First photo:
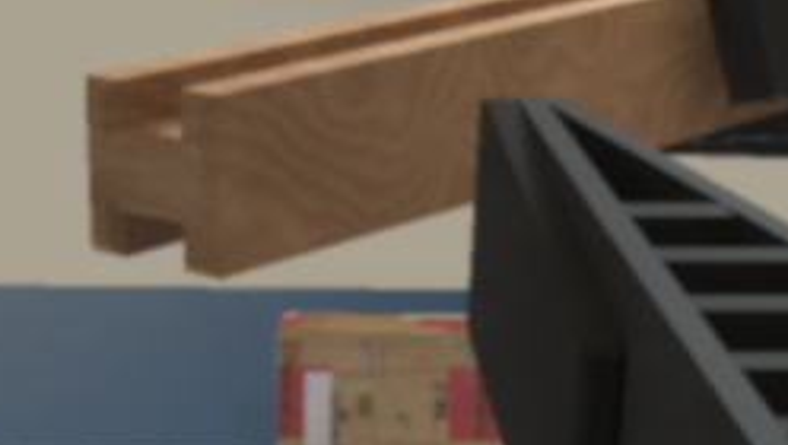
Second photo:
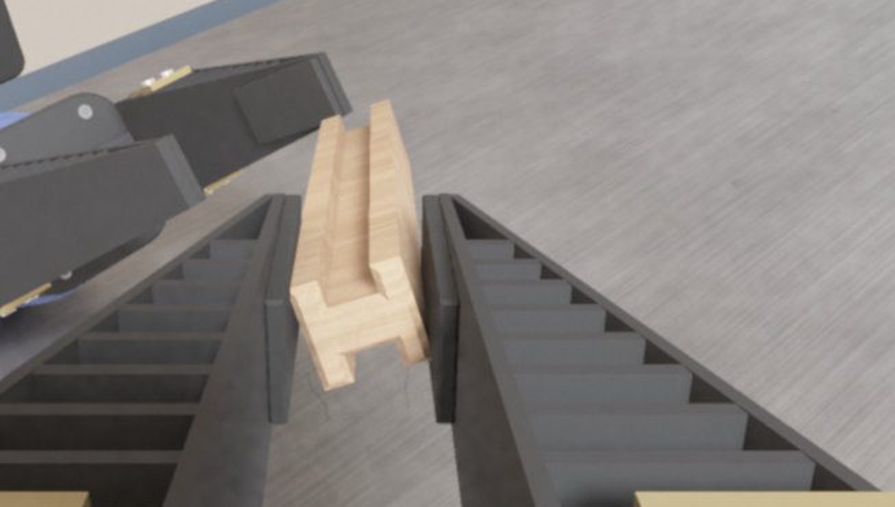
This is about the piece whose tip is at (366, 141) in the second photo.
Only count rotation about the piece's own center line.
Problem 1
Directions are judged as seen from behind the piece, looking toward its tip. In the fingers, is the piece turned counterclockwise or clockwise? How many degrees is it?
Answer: 18 degrees counterclockwise

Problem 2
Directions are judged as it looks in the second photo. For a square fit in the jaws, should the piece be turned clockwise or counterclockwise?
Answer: clockwise
